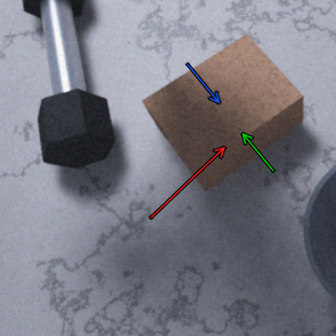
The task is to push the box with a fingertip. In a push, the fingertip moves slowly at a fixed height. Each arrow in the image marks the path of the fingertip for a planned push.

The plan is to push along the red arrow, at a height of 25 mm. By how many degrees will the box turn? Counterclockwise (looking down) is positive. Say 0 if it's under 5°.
14
